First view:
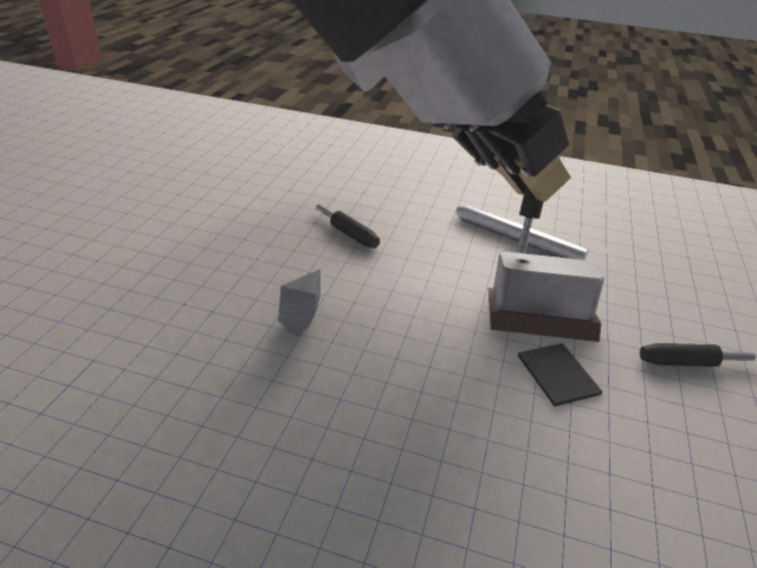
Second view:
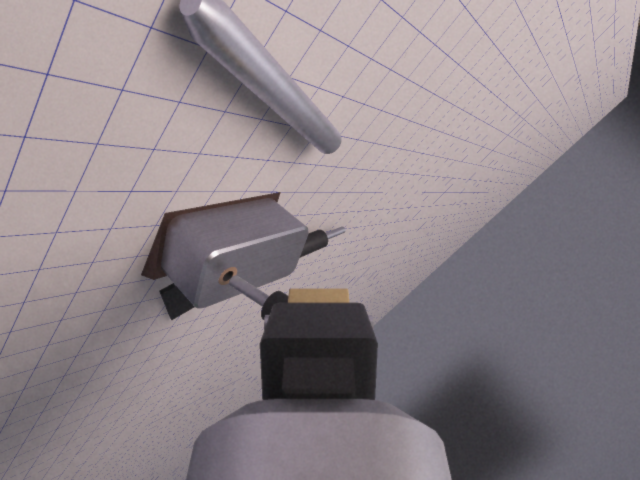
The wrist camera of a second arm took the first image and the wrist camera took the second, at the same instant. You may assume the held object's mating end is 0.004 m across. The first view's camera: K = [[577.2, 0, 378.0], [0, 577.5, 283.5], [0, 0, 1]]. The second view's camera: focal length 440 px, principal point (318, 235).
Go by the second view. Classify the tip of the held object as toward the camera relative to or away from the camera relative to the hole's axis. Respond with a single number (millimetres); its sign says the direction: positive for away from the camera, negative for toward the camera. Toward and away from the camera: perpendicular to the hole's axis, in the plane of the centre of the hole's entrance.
-2.4
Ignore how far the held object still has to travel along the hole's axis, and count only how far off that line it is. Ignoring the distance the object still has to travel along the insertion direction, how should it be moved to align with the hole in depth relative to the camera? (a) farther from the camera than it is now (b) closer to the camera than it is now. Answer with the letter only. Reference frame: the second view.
a
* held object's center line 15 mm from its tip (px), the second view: (265, 301)
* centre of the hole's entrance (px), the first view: (523, 261)
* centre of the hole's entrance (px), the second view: (228, 276)
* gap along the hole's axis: 3.8 mm
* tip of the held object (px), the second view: (232, 279)
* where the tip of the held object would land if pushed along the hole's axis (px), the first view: (519, 259)
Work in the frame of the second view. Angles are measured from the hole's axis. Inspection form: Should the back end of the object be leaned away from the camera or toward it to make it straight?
The back end should be leaned 4.4° away from the camera.
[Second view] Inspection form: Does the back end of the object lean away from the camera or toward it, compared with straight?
The back end leans 4.4° toward the camera.
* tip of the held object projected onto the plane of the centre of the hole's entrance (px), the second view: (225, 272)
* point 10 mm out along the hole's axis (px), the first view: (526, 242)
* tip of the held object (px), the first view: (520, 252)
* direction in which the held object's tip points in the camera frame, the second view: [-0.78, -0.39, 0.48]
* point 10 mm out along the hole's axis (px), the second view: (246, 294)
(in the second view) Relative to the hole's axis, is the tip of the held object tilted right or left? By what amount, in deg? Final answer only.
left, 10.0°
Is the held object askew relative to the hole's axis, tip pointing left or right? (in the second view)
left
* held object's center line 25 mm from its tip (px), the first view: (532, 202)
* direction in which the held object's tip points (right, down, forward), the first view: [-0.17, 0.96, 0.24]
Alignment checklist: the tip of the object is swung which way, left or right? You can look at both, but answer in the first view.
left
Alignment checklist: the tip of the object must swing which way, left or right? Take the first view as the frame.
right
